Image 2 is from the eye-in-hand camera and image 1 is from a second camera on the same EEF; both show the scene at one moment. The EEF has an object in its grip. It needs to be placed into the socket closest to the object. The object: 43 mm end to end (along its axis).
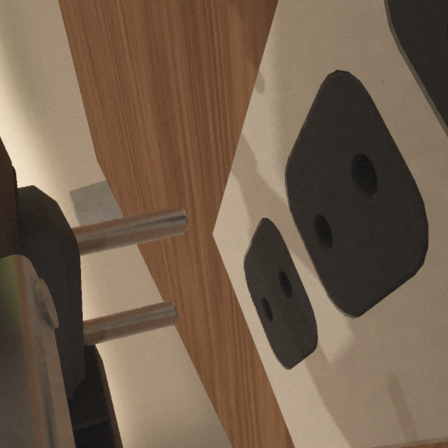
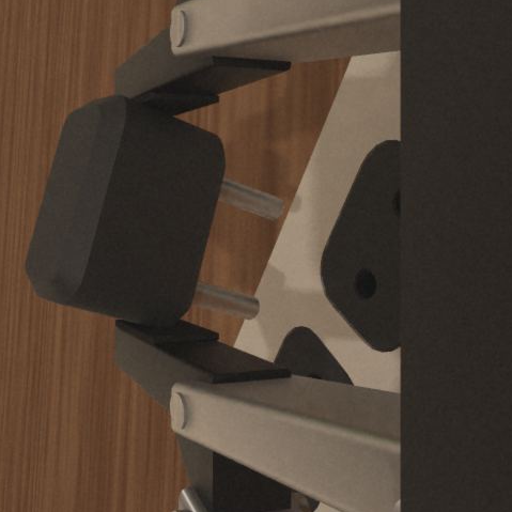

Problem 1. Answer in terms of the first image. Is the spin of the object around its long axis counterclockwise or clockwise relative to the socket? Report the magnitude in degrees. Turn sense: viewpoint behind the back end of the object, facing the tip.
Counterclockwise, 29°

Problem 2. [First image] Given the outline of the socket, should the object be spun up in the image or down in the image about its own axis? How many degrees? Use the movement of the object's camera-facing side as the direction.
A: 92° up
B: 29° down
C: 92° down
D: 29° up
B

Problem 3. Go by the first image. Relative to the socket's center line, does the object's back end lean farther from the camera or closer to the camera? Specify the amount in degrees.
Closer, 12°

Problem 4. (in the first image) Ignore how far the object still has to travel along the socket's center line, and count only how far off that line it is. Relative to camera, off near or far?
Far

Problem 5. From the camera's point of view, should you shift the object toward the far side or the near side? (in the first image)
The near side

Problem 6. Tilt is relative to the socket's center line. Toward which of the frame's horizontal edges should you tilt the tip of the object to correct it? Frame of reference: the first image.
Toward the top edge

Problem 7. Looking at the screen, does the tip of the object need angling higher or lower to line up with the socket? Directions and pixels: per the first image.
Higher

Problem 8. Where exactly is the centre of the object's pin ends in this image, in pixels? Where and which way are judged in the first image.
(178, 269)

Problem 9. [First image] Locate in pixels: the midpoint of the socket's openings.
(341, 207)

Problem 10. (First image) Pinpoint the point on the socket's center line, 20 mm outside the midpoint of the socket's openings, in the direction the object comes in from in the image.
(214, 245)

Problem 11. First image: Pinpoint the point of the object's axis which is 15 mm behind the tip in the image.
(90, 288)

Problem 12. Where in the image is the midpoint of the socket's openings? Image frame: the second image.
(384, 244)

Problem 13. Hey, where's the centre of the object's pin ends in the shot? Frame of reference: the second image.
(265, 258)

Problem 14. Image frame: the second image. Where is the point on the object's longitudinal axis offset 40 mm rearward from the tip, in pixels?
(77, 197)

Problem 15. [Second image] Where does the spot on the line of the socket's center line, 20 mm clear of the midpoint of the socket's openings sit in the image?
(299, 237)

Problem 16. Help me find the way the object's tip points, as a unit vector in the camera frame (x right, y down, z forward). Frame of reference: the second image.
[0.84, 0.28, 0.46]

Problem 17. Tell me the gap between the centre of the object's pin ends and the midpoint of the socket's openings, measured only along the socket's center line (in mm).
25.6 mm

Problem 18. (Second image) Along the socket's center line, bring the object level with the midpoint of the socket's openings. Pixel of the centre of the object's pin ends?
(375, 266)

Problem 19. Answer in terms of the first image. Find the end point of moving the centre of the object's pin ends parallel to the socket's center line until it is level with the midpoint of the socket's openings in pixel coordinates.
(332, 222)
